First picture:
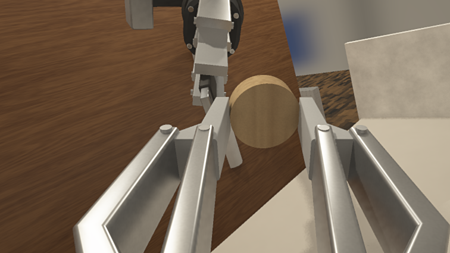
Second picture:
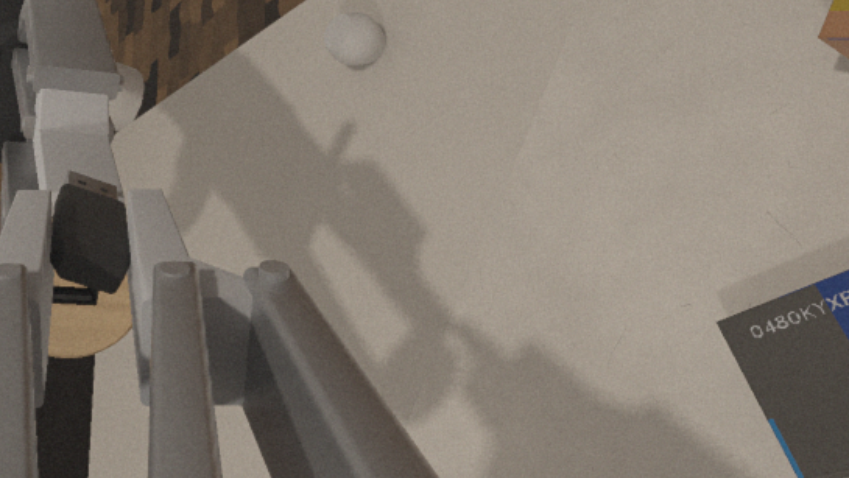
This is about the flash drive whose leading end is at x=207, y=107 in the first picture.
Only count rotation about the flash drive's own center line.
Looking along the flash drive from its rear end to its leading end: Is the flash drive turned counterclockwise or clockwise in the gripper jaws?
clockwise
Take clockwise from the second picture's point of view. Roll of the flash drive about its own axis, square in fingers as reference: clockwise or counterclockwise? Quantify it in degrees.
20° clockwise
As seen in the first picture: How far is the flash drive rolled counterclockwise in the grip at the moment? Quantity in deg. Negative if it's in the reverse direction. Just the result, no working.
20
